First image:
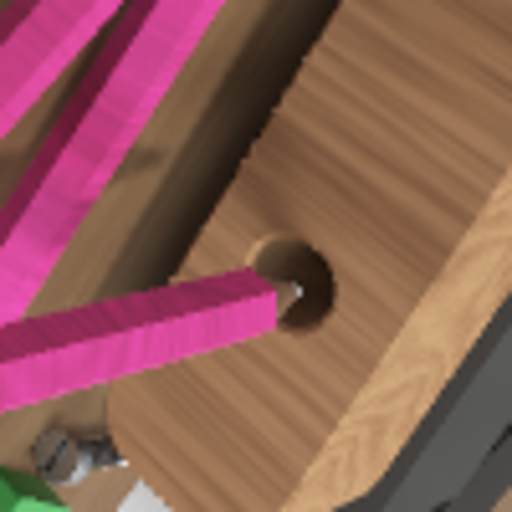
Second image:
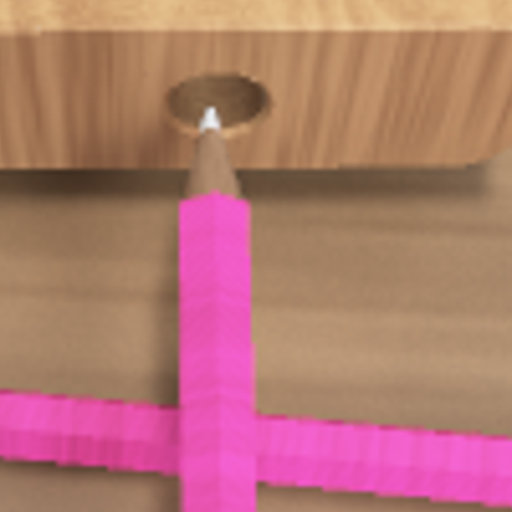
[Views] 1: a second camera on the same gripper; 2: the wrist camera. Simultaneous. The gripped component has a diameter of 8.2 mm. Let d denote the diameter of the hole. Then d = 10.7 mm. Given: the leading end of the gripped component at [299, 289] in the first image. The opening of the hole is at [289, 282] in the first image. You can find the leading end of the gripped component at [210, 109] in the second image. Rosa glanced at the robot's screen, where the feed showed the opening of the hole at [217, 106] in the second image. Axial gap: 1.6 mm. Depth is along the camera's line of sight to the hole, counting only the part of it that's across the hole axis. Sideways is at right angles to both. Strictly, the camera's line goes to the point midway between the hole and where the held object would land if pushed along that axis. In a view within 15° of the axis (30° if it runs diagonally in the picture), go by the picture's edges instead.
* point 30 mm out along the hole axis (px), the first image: [160, 316]
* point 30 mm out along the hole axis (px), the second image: [222, 357]
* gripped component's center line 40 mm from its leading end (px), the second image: [217, 456]
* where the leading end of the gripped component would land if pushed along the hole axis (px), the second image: [210, 97]
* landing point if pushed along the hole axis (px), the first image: [305, 287]
